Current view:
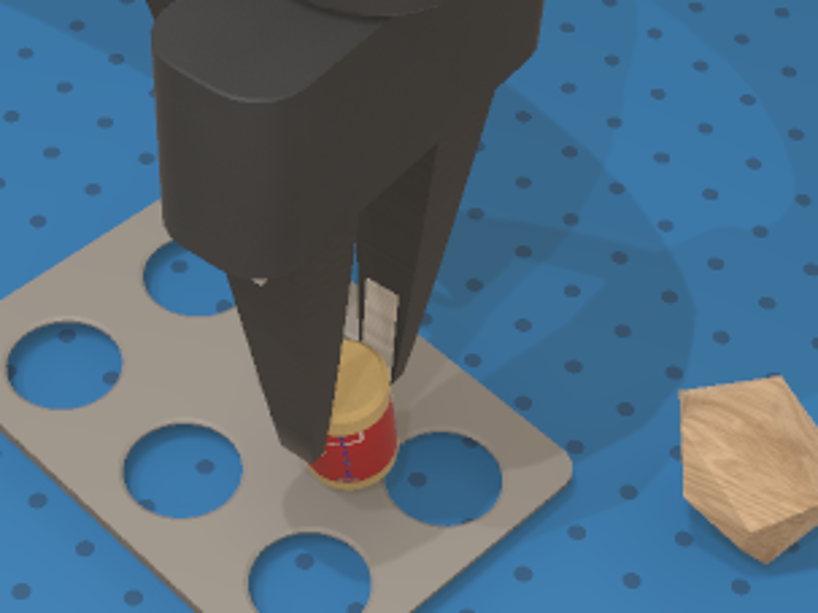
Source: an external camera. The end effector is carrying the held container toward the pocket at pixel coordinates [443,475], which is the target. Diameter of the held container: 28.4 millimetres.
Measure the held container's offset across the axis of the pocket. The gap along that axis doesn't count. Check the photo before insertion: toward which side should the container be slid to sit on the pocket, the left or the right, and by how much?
The right, 28 mm
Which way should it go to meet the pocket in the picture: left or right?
Right
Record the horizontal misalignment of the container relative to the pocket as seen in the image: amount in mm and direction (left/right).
28 mm left
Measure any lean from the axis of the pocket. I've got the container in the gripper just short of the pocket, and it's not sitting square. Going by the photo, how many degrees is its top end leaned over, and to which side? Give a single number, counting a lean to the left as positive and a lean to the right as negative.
6°
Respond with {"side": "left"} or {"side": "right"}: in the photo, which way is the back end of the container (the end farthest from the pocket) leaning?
{"side": "left"}
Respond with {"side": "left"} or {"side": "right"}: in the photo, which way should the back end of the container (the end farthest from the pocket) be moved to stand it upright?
{"side": "right"}
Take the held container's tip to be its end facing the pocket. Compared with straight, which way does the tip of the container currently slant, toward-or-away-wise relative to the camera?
Away from the camera
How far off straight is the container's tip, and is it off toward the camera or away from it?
8°, away from the camera
